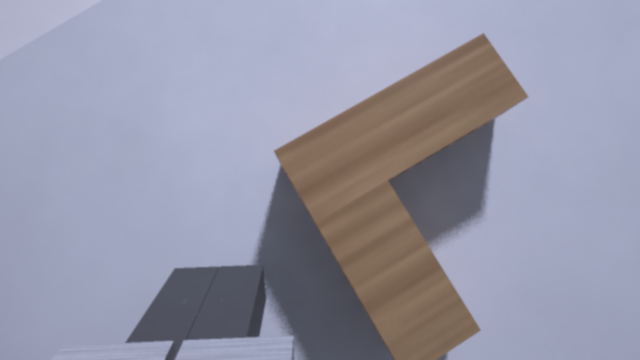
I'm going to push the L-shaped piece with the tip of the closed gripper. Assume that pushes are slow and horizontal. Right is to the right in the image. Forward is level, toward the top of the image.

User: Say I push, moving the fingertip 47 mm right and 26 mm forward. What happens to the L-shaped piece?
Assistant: It slides along with almost no turn.
